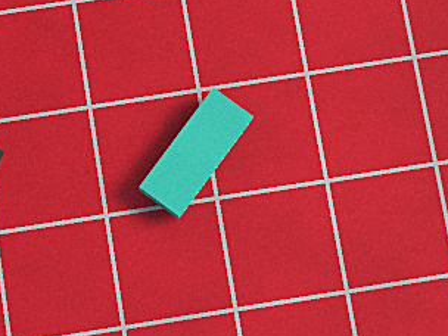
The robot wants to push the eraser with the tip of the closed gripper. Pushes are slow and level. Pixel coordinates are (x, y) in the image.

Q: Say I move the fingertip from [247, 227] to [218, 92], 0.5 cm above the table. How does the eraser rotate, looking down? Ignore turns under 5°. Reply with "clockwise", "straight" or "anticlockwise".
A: anticlockwise

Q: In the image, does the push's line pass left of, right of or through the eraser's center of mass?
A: Right of it

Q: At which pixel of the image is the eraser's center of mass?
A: [195, 154]
